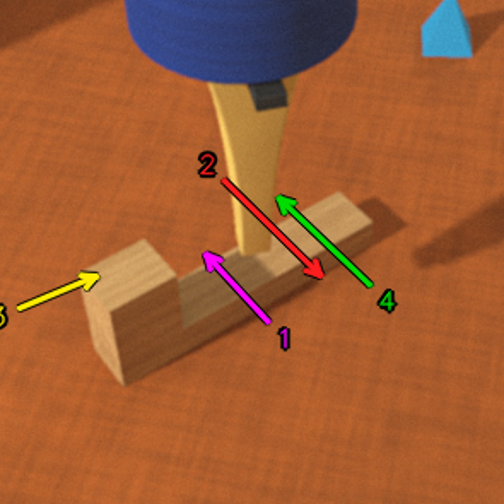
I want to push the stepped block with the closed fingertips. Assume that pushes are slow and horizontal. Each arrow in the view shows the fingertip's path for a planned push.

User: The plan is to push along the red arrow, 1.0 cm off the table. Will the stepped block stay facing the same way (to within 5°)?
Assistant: No.
